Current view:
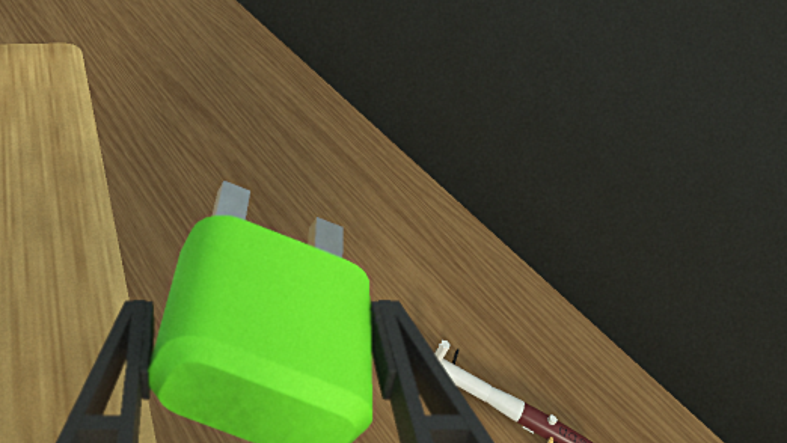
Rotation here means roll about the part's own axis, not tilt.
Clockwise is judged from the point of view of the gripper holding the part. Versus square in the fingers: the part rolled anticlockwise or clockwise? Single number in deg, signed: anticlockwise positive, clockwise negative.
-19

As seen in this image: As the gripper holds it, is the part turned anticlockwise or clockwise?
Clockwise

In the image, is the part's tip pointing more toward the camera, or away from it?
Away
